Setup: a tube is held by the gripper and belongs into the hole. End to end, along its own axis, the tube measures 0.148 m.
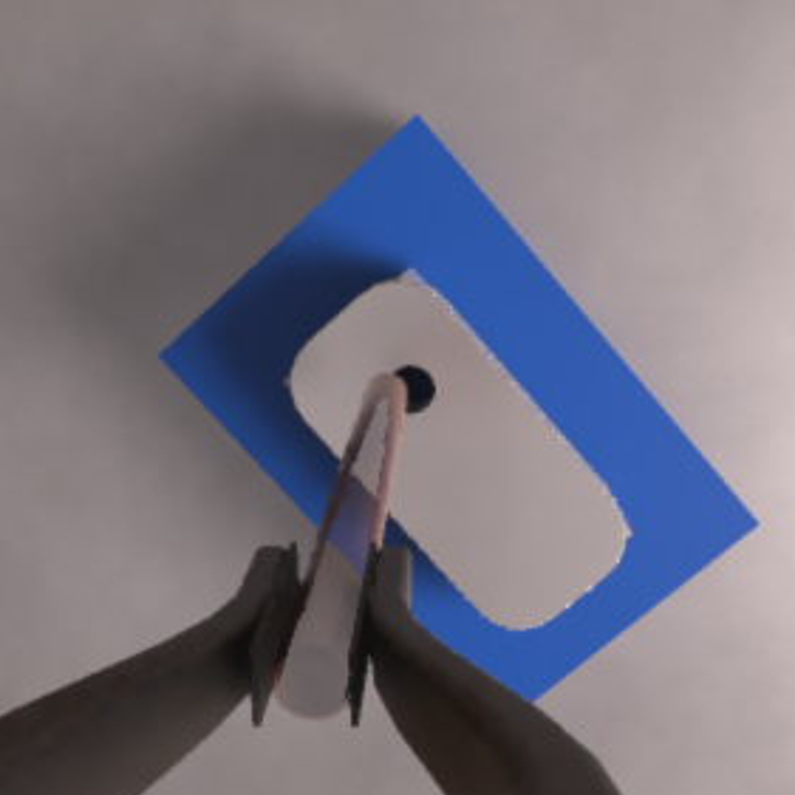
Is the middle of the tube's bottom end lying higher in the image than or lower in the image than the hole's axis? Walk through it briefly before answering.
Leading end at [386, 394], hole at [410, 389]
Gap along the axis ≈ 22.9 mm
Pushed straight in, it lands at [393, 381]
Its miss has a component of 8.7 px toward the top of the picture
Scale that way ≈ 3.73 px/mm
Offset = 8.7 / 3.73 = 2.3 mm
Final answer: higher
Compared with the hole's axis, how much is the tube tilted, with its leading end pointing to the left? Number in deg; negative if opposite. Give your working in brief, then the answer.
Leading end at [386, 394]
50 mm back along its center line: [371, 452]
If it were straight, that would be at [364, 431]
The difference has a component of 6.1 px to the right
At about 4.86 px/mm, that's 6.1 / 4.86 = 1.3 mm
Its back end leans asin(1.3 / 50) = 1° that way, so its leading end points to the left
Final answer: 1
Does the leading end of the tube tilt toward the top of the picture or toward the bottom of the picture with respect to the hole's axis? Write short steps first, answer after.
Leading end at [386, 394]
50 mm back along its center line: [371, 452]
If it were straight, that would be at [364, 431]
The difference has a component of 21.9 px toward the bottom of the picture
At about 4.79 px/mm, that's 21.9 / 4.79 = 4.6 mm
Its back end leans asin(4.6 / 50) = 5° that way, so its leading end points toward the top of the picture
Final answer: up
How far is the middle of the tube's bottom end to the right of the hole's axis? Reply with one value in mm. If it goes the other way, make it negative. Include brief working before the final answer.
Leading end at [386, 394], hole at [410, 389]
Gap along the axis ≈ 22.9 mm
Pushed straight in, it lands at [393, 381]
Its miss has a component of 17.4 px to the left
Scale that way ≈ 3.74 px/mm
Offset = 17.4 / 3.74 = 4.7 mm
Final answer: -4.7
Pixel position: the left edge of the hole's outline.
[386, 389]
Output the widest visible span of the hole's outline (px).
49 px
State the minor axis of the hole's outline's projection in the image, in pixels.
48 px
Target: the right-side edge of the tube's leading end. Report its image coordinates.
[407, 394]
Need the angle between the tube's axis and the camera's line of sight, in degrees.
14 degrees
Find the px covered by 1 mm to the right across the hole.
3.7
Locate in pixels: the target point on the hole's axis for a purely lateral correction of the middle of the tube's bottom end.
[404, 403]
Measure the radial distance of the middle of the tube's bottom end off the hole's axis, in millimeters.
5.2 mm
